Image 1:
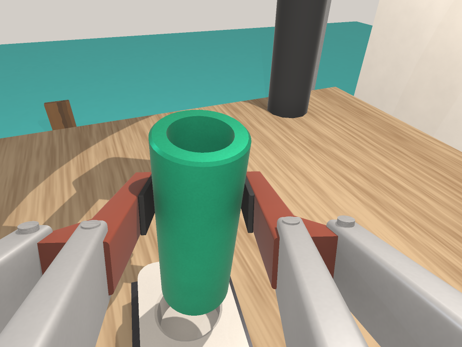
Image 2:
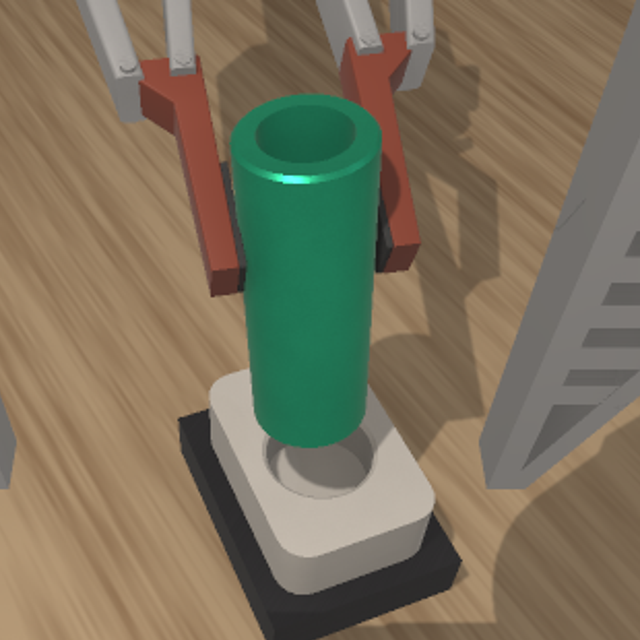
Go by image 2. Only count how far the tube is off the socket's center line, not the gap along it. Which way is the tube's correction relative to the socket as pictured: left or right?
Right

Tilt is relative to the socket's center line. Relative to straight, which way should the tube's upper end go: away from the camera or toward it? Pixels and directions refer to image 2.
Its upper end should go toward the camera.

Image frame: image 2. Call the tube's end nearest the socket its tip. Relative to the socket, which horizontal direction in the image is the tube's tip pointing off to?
Right
